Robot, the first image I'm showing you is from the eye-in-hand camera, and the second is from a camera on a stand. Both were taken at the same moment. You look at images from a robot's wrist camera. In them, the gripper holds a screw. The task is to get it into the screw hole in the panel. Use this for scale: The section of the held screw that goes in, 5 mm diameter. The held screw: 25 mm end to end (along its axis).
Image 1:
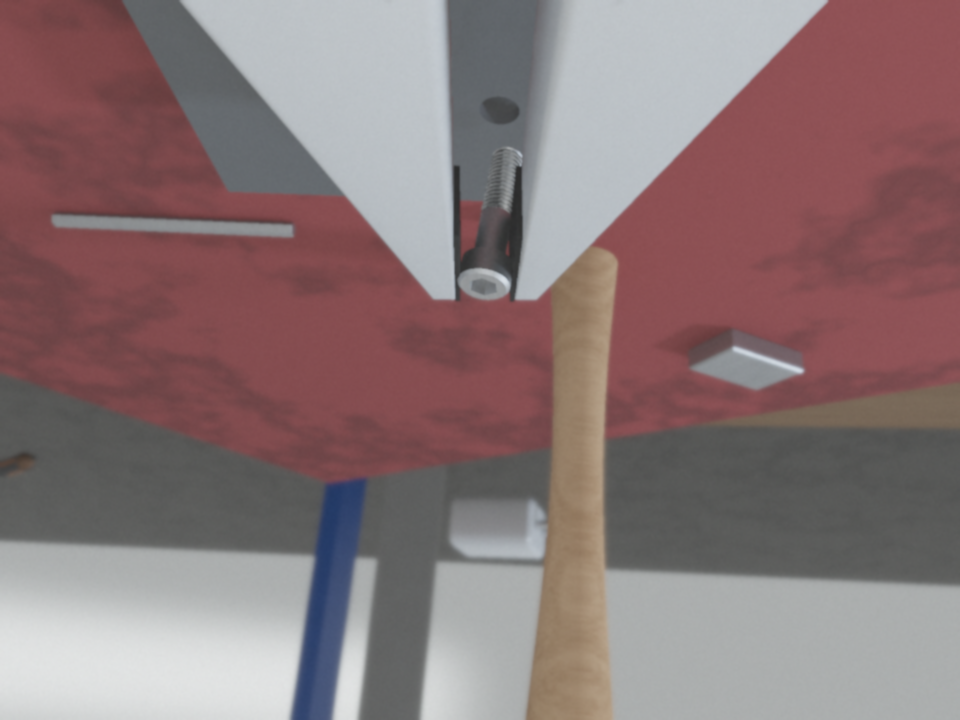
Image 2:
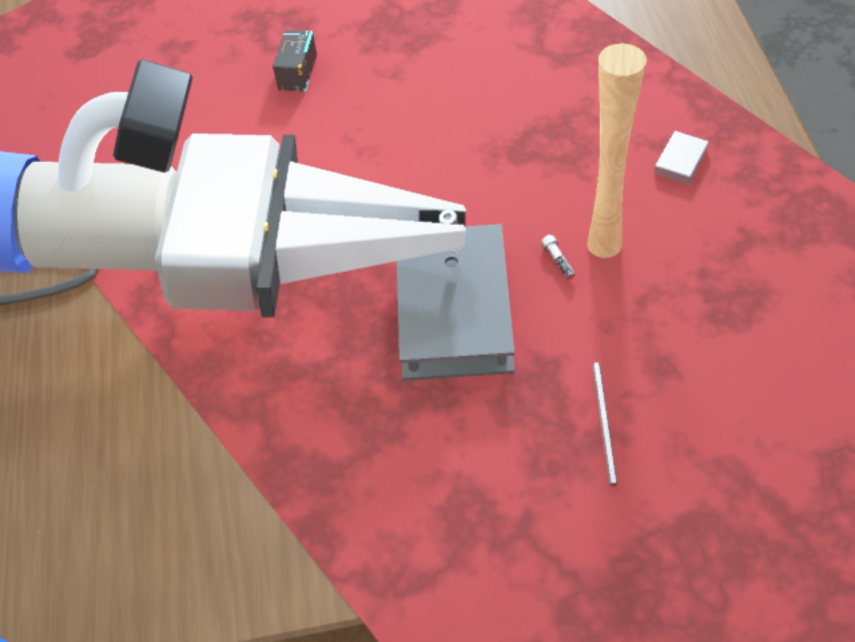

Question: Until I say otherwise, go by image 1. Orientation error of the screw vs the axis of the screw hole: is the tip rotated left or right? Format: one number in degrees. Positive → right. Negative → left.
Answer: 5

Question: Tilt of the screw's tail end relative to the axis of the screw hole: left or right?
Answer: left

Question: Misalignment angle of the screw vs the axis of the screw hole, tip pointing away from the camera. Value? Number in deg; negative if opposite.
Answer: 4

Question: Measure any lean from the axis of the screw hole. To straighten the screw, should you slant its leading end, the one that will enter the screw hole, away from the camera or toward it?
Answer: toward

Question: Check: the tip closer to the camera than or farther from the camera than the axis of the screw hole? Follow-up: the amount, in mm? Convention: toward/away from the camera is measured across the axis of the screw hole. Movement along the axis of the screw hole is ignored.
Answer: farther, 1.7 mm

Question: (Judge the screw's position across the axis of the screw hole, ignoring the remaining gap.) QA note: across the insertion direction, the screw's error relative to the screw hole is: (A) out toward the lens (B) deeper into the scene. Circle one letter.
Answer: B

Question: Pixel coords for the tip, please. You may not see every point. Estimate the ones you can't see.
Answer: (507, 156)

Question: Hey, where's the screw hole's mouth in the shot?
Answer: (499, 110)

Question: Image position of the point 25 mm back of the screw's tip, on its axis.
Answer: (483, 286)

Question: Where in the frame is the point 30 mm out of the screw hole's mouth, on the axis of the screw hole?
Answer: (485, 272)

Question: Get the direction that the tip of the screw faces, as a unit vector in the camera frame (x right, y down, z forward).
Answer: [0.16, -0.87, 0.47]

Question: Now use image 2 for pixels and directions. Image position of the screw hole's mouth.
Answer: (451, 262)

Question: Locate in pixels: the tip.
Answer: (454, 248)

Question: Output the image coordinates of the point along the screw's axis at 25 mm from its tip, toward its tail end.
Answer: (447, 216)

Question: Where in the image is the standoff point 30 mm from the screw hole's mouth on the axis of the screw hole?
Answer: (448, 220)

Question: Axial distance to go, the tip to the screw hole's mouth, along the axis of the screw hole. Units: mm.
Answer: 7.6 mm

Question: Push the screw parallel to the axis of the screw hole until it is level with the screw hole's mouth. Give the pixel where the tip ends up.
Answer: (455, 258)

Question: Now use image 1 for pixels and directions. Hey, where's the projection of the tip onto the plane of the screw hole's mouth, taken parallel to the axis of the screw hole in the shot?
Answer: (510, 118)

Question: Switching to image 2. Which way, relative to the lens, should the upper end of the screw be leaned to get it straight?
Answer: Away from the lens

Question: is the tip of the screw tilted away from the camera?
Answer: yes
